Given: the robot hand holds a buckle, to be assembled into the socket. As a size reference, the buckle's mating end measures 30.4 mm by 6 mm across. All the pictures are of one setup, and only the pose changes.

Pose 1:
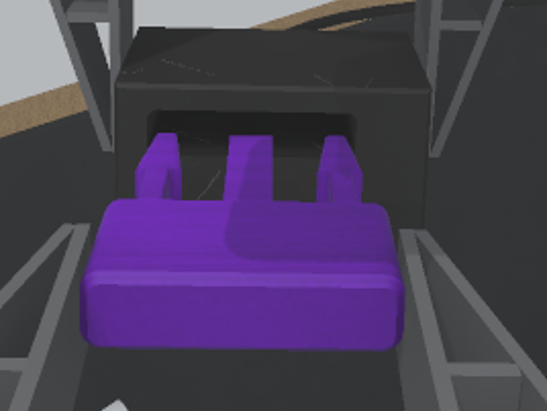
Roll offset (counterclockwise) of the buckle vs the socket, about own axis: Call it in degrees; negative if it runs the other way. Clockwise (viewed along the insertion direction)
0
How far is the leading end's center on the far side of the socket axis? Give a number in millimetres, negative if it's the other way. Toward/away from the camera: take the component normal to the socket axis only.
0.0
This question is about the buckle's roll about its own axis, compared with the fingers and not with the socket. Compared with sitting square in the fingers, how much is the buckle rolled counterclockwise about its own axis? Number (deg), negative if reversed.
0
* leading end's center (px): (251, 154)

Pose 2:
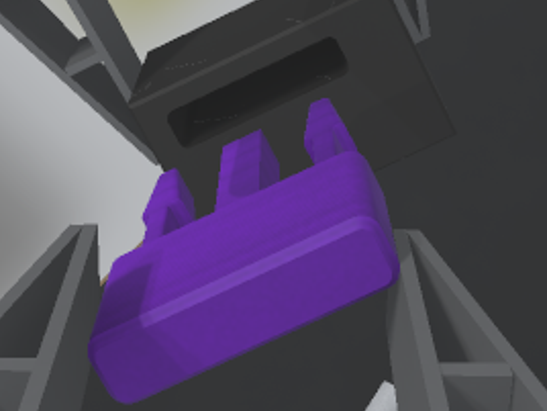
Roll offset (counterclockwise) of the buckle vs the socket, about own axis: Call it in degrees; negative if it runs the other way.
0
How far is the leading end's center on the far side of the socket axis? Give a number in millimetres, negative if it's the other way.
0.3
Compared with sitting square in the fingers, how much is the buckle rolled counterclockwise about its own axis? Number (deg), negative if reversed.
28
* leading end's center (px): (251, 153)

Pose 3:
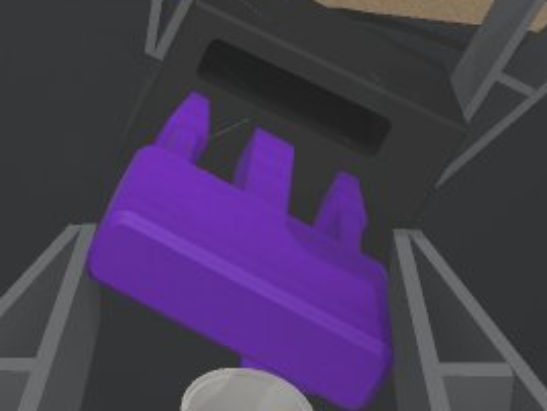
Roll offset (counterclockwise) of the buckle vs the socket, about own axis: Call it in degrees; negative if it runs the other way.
-2
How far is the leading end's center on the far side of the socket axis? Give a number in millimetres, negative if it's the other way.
3.0
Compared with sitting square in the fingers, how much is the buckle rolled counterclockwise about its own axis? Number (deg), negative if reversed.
-27
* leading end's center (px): (266, 152)

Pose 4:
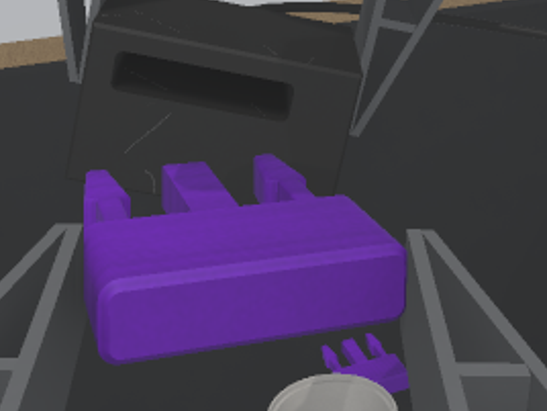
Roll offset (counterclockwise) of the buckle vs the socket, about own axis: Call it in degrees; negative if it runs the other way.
10
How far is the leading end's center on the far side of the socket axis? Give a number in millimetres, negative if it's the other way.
2.6
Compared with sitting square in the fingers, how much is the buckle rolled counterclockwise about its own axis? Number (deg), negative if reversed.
1
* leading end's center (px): (182, 183)

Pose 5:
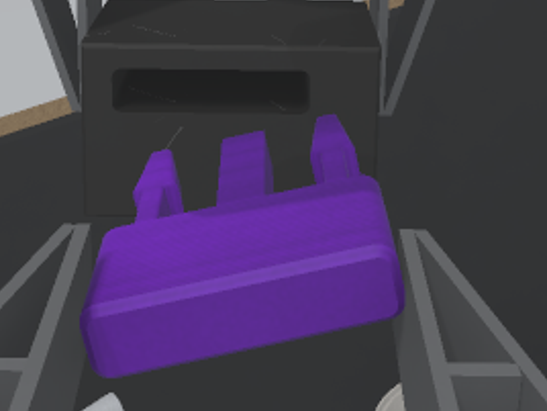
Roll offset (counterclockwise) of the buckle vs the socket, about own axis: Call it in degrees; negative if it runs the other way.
13
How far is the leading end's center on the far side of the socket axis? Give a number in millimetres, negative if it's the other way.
2.4
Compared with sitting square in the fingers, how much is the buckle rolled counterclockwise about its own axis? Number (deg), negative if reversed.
14
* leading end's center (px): (247, 152)

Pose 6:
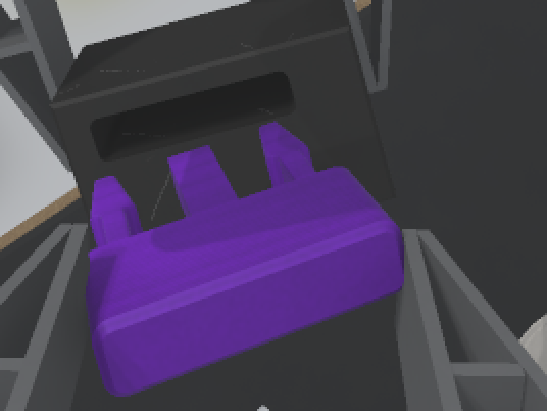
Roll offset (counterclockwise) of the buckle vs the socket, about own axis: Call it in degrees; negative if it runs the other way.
-2
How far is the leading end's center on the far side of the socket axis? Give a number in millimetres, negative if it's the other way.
3.1
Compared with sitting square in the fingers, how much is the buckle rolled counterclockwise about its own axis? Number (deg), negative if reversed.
15
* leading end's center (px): (192, 169)

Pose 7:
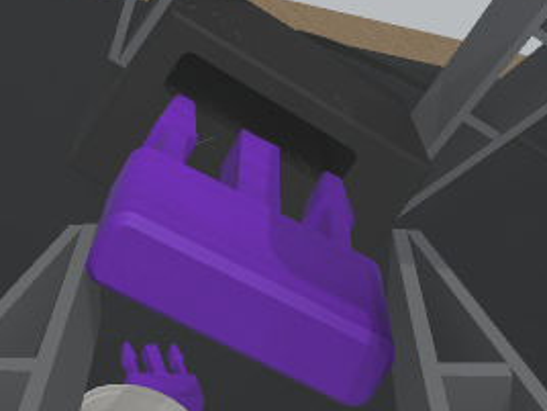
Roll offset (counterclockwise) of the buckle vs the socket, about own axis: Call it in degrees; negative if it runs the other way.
5
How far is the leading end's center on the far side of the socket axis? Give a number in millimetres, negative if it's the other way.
1.7
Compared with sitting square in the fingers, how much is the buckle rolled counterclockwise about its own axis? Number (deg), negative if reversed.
-28
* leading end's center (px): (250, 154)
